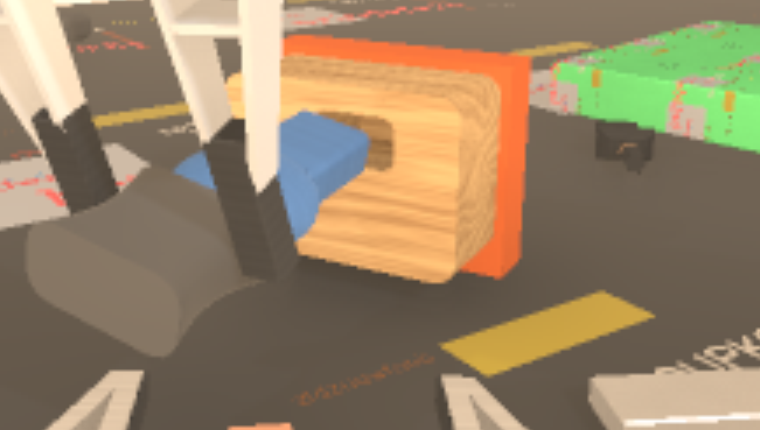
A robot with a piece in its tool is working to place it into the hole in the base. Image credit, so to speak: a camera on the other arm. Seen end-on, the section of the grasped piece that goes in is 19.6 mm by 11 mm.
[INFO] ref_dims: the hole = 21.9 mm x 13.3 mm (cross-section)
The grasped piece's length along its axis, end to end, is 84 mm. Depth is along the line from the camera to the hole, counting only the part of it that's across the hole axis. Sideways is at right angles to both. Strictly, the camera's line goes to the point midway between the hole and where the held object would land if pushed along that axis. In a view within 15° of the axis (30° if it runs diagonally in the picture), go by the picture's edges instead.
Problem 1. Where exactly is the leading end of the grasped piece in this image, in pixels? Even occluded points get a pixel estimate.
[332, 141]
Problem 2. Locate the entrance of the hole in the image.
[351, 141]
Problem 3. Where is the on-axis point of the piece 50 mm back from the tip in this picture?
[212, 216]
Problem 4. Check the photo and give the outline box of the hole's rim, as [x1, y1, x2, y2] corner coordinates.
[313, 111, 392, 171]
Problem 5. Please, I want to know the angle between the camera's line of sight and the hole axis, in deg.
32°
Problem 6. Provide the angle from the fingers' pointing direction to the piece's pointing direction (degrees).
75°
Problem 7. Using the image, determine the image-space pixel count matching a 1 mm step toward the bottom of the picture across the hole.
4.1
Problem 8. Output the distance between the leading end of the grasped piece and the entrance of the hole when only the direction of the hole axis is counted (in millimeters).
10.1 mm
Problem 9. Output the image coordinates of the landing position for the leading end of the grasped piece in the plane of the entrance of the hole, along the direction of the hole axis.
[352, 130]
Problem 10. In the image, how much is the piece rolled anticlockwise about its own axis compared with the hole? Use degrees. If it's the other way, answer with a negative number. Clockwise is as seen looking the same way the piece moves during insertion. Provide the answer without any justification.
-13
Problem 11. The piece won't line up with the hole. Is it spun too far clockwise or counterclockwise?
It's spun 13° too far clockwise.
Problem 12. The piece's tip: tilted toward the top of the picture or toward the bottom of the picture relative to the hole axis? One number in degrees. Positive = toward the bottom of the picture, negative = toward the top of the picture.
-3
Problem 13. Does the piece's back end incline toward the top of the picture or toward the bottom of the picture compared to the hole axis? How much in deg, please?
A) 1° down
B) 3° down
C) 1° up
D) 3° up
B
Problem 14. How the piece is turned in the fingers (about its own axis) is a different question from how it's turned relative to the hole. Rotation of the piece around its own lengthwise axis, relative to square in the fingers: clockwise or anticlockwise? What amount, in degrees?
clockwise, 16°
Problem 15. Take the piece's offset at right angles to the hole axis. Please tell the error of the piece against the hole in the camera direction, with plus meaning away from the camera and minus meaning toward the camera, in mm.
-1.5 mm
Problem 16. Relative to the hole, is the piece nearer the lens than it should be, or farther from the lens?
Nearer
